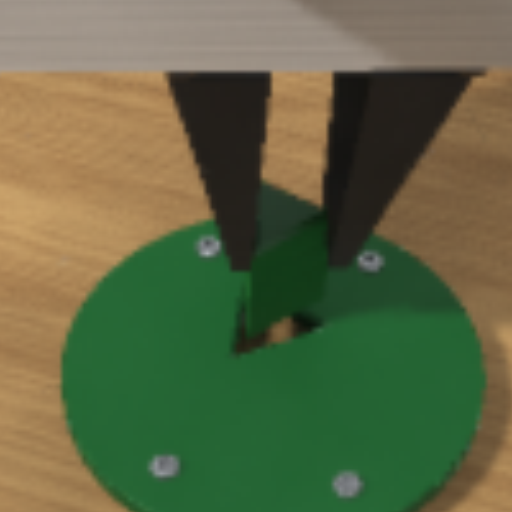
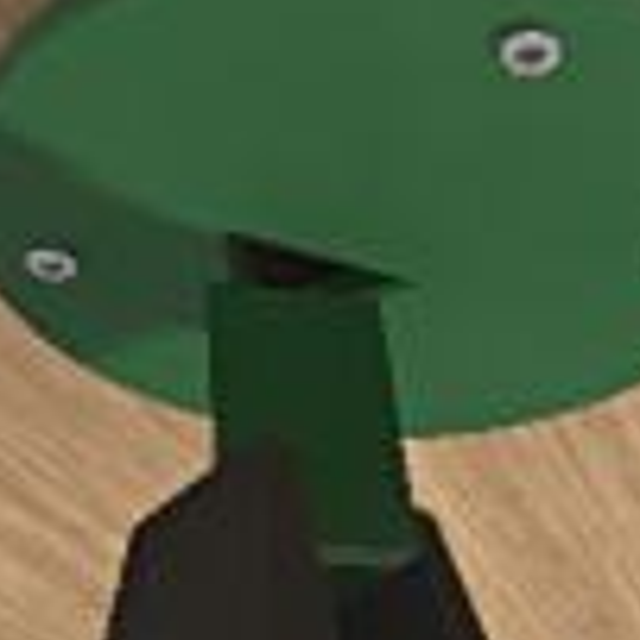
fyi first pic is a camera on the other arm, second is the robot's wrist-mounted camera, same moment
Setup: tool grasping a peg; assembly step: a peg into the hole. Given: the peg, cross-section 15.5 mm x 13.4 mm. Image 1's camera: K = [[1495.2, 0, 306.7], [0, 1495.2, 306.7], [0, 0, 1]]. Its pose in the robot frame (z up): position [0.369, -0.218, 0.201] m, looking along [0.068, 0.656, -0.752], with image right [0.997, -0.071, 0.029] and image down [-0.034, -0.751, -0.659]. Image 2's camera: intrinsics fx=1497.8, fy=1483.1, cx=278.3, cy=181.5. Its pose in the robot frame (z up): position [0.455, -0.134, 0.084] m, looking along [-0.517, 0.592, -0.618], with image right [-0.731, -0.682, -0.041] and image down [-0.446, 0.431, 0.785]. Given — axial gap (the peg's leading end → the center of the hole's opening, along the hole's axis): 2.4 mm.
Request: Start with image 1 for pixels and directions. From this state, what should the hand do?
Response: Swing the peg's rear end 2 degrees left and 11 degrees farther from the camera, pivoting on its tip. Roll it 10 degrees clockwise, as seen from its rear end. Shift the peg 1.6 mm closer to the camera. Then slide it straight in.
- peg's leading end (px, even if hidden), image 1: (270, 302)
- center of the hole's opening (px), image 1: (268, 319)
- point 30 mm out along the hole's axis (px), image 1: (270, 192)
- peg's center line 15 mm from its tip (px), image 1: (275, 255)
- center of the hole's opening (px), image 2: (297, 288)
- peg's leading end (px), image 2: (281, 316)
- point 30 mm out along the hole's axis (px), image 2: (284, 609)
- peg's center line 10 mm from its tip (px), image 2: (289, 404)
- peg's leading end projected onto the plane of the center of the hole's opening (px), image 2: (282, 293)
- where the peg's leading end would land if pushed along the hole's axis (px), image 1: (270, 311)
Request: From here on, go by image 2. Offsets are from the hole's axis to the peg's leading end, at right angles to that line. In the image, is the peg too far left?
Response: Yes
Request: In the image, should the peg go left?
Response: No
